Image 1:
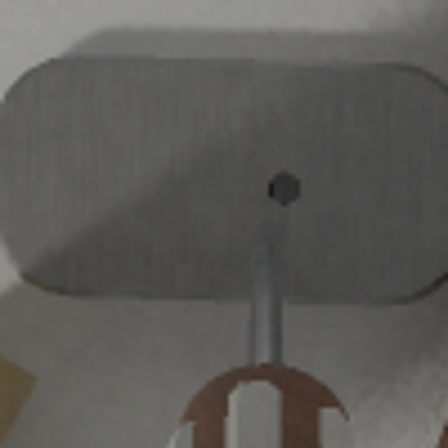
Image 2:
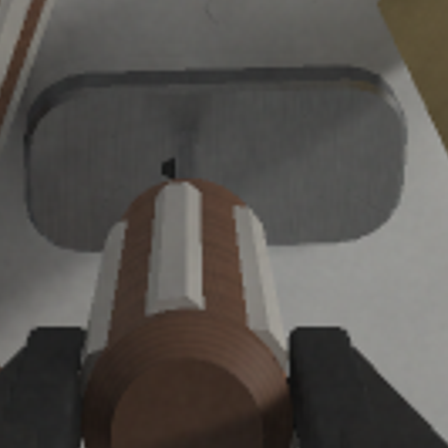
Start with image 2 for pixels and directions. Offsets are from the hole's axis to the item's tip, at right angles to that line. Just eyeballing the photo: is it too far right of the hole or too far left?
It's too far right.
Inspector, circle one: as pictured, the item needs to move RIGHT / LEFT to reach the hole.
Left
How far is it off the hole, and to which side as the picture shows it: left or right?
3 mm to the right
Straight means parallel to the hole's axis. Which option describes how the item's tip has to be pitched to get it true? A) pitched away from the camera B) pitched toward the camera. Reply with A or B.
B
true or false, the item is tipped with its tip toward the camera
false
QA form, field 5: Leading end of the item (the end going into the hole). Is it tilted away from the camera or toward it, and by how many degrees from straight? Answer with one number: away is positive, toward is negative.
21°
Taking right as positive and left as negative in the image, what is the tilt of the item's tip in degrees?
2°
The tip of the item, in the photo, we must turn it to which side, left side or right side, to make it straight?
left
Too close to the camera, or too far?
Too close.
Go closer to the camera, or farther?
Farther.
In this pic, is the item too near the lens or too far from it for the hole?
Too near
